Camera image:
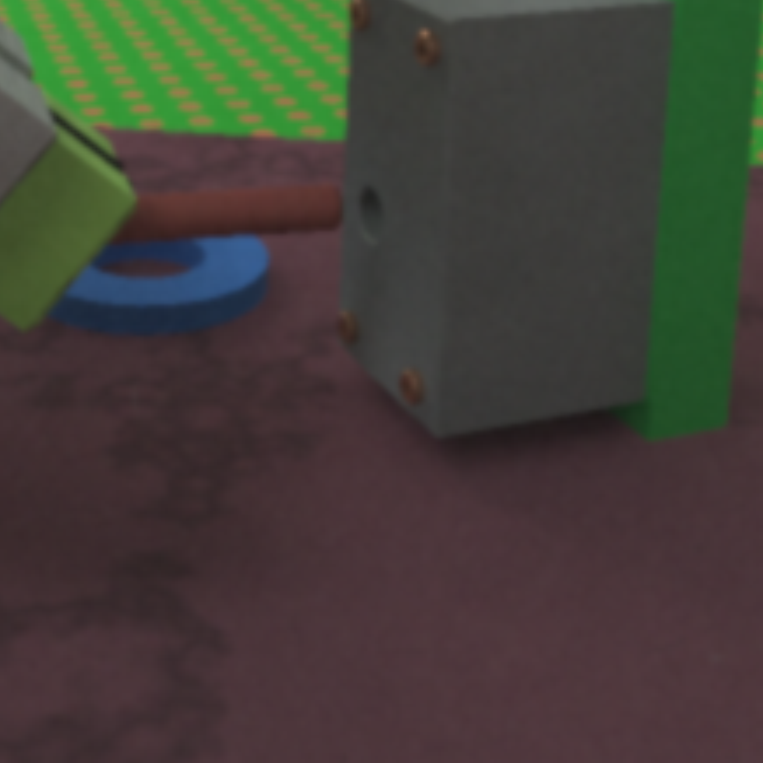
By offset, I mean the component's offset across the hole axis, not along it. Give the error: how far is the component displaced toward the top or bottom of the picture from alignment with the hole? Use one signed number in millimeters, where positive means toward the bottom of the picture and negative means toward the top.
-1.8 mm

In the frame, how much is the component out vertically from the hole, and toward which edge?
1.8 mm, toward the top edge

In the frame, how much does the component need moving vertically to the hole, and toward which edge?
1.8 mm, toward the bottom edge

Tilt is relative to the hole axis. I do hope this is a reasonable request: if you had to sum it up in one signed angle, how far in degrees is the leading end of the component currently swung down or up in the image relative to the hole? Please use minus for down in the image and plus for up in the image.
-3°

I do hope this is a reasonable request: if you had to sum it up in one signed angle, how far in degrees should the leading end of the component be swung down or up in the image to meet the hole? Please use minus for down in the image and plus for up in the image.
+3°

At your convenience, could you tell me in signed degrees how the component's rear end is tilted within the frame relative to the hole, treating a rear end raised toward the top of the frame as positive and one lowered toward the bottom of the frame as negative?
+3°

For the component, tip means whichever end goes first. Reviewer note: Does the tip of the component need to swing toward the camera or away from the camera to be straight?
The tip needs to swing 9° away from the camera.

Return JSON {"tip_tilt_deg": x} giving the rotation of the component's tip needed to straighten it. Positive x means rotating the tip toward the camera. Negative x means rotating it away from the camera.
{"tip_tilt_deg": -9}

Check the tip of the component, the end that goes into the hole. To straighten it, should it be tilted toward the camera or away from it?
Away from it

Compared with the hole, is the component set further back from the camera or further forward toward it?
Further forward

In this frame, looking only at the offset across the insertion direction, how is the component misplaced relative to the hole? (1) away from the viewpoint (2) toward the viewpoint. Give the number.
2

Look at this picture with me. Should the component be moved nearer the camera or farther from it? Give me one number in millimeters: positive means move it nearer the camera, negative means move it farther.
-6.2 mm
